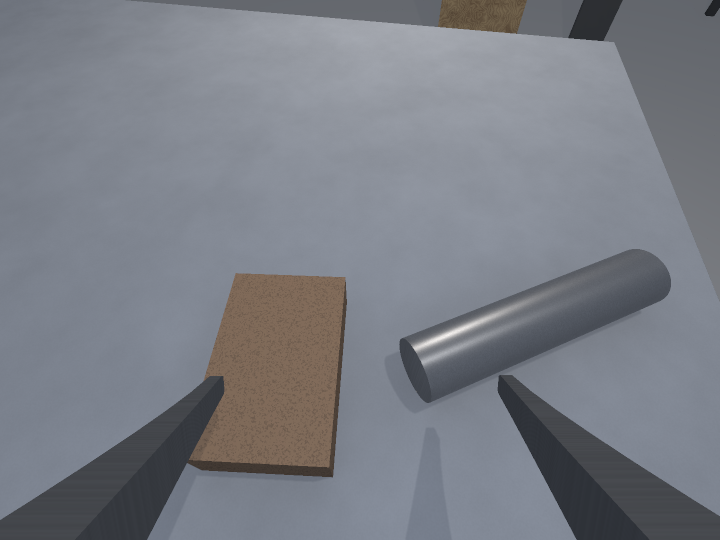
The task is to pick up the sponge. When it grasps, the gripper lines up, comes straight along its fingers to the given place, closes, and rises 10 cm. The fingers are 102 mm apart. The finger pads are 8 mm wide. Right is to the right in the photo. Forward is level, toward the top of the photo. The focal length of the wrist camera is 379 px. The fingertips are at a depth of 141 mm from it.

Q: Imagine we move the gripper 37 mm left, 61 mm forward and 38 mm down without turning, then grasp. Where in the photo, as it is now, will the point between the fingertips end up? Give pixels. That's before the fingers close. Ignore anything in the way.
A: (293, 298)

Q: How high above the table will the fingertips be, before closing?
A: 21 mm

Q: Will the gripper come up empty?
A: No

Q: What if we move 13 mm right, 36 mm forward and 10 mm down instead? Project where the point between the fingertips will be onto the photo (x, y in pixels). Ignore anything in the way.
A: (389, 312)

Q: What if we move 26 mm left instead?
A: (292, 383)

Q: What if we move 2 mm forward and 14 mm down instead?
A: (360, 390)

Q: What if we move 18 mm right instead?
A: (409, 382)
